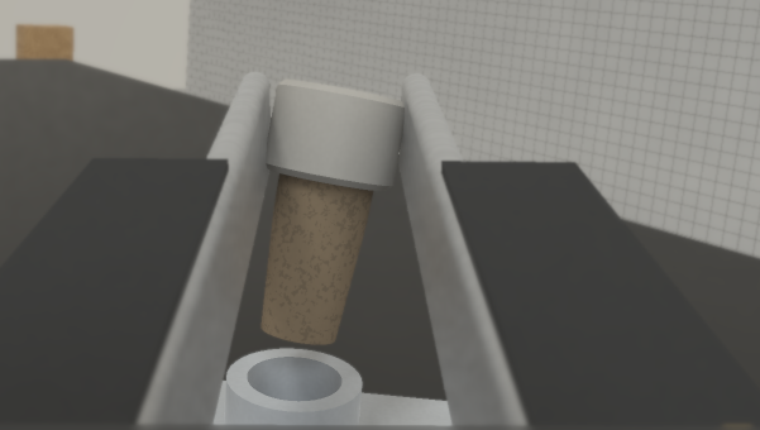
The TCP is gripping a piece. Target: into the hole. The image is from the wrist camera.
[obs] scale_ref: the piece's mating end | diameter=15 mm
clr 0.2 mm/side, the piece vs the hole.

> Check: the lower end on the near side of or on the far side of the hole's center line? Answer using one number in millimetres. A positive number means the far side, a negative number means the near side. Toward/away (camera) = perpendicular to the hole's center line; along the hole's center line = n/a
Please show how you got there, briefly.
Lower end at (298, 333), hole at (294, 377)
Gap along the axis ≈ 8.1 mm
Pushed straight in, it lands at (294, 380)
Its miss has a component of 2.9 px to the near side
Scale that way ≈ 2.89 px/mm
Offset = 2.9 / 2.89 = 1.0 mm
Answer: -1.0

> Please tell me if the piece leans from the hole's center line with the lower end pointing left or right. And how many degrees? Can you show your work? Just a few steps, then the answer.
Lower end at (298, 333)
30 mm back along its center line: (333, 146)
If it were straight, that would be at (312, 148)
The difference has a component of 21.1 px right
At about 6.43 px/mm, that's 21.1 / 6.43 = 3.3 mm
Its back end leans asin(3.3 / 30) = 6° that way, so its lower end points left
Answer: 6° left

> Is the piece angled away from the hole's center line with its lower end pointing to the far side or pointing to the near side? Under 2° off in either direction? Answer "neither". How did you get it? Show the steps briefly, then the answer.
If it were straight, the piece would be seen about 66° from end-on
It's seen about 77° from end-on
Its back end leans 77 - 66 = 11° to the far side, so its lower end points to the near side
Answer: near side

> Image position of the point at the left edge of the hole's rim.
(247, 374)

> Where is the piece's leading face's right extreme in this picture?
(335, 339)

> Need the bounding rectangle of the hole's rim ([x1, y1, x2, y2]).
[247, 356, 341, 401]

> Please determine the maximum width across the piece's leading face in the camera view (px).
75

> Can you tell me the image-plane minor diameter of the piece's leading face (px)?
18

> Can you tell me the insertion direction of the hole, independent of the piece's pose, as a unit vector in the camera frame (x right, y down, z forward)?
[-0.08, 0.98, 0.18]

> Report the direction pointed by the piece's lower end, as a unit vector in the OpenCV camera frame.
[-0.18, 0.98, 0.00]
